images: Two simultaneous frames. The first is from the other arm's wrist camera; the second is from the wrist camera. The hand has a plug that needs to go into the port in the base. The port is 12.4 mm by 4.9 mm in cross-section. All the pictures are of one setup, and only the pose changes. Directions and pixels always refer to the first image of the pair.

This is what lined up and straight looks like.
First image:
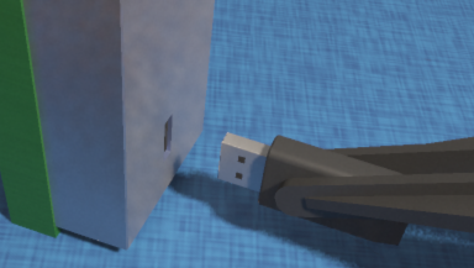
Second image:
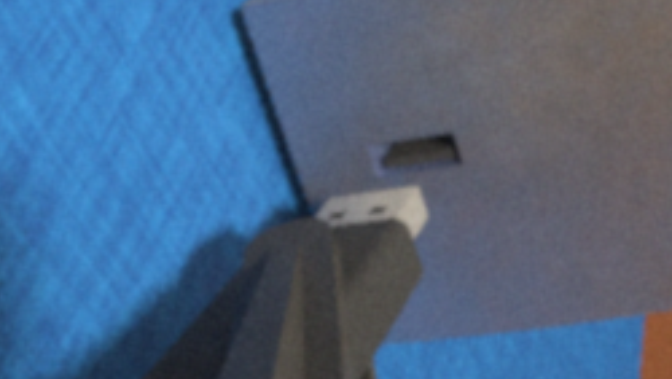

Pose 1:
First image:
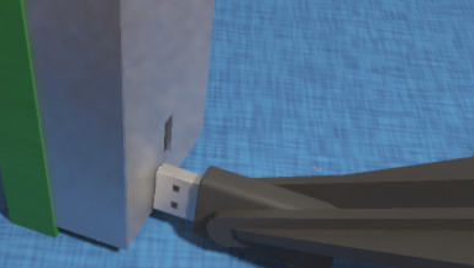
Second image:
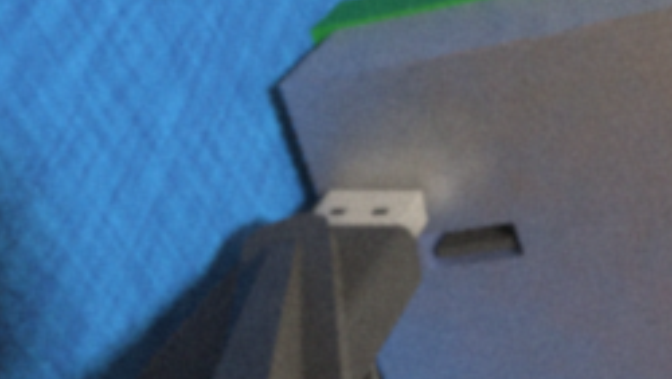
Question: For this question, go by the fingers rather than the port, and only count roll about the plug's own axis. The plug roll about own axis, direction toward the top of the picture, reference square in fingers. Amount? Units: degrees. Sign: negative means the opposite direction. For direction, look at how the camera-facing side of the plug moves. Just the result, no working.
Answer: +7

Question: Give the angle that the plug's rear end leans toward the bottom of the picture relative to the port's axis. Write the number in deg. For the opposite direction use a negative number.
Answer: 0

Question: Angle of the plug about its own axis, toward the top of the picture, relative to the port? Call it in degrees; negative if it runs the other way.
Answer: +7

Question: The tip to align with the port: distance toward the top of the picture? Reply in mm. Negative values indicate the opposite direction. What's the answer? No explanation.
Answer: +12.3

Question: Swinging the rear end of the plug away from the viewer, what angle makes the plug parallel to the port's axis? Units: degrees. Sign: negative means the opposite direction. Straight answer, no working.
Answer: 0

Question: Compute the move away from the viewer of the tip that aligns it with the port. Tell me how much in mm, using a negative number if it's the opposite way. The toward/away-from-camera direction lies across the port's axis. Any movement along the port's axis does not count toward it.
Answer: -1.1

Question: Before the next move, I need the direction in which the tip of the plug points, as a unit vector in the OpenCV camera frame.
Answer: [-0.94, -0.32, 0.10]

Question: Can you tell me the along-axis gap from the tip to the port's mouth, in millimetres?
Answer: 0.7

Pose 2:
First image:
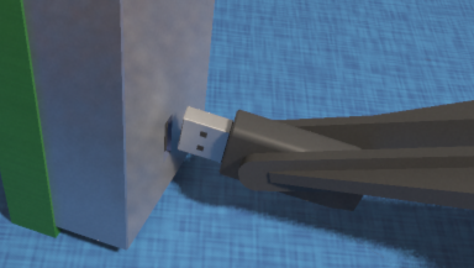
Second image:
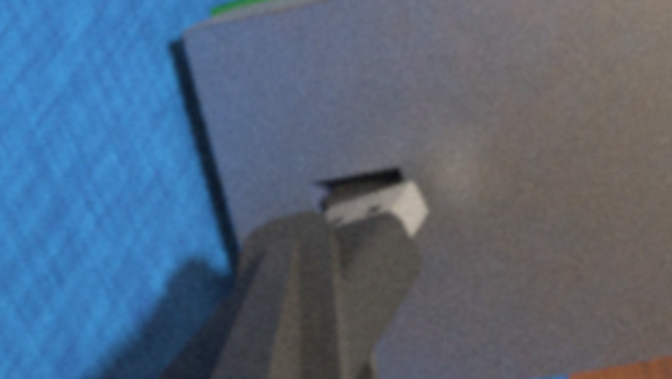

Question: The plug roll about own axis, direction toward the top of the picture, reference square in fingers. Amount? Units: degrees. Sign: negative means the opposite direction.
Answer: -10

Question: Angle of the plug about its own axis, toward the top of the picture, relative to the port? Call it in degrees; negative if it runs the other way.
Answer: -10

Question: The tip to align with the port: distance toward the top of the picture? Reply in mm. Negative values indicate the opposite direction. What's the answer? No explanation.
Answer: -3.6

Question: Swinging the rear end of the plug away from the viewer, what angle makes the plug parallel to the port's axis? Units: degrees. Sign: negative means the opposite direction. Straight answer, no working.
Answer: -11

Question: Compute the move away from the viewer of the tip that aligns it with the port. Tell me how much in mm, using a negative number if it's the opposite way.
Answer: +0.7

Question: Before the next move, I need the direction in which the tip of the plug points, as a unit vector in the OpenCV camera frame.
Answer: [-0.96, -0.28, -0.09]

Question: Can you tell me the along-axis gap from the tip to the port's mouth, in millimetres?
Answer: 3.1
